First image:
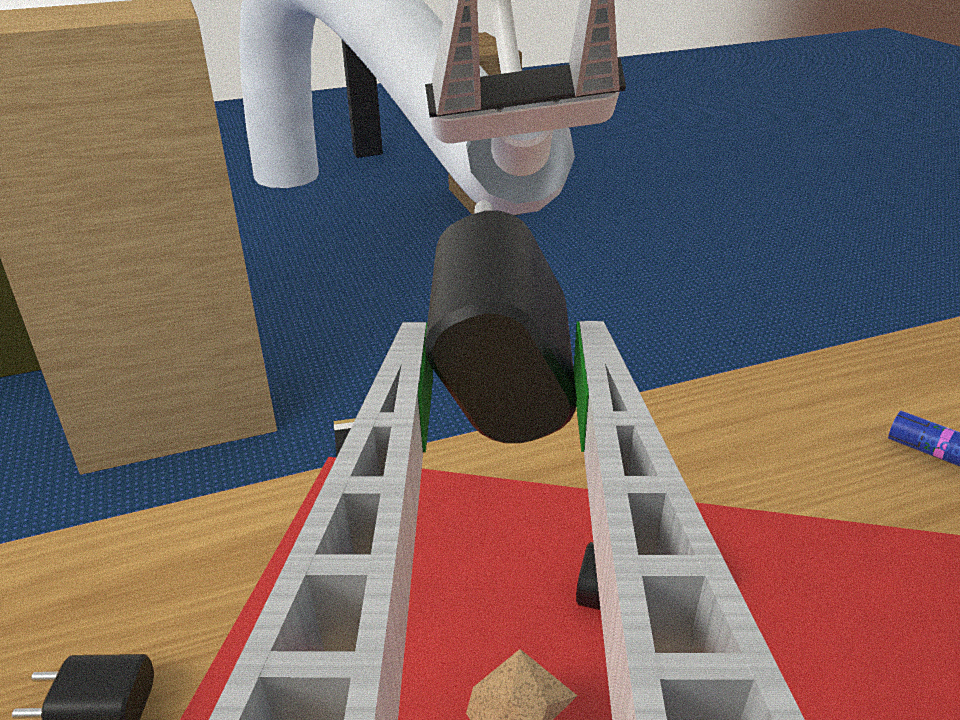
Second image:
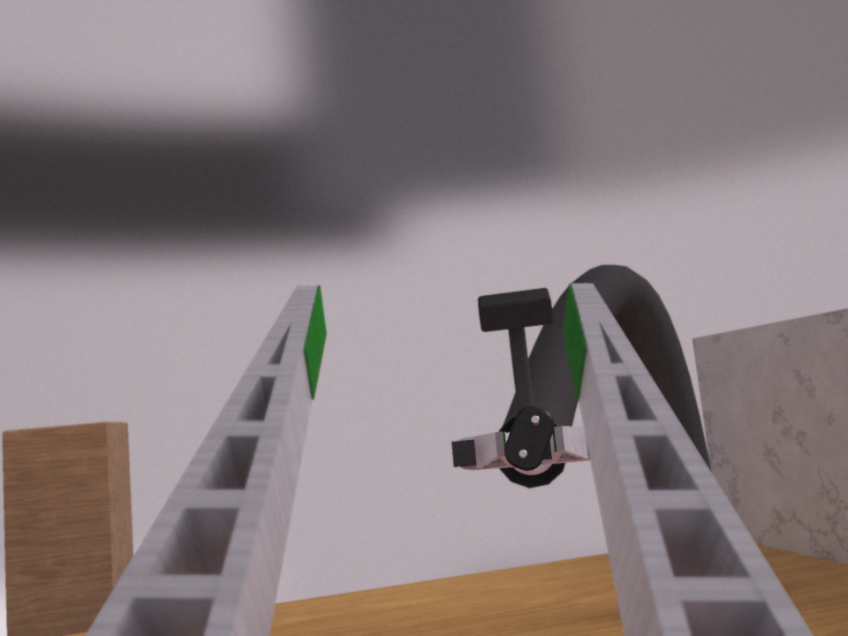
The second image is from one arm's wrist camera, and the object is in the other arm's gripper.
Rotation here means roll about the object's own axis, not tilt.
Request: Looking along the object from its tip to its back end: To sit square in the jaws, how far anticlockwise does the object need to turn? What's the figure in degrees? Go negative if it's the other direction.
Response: 26

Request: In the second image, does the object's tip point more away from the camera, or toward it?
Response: toward

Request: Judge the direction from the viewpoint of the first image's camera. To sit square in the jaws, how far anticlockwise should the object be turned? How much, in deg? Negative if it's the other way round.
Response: -26
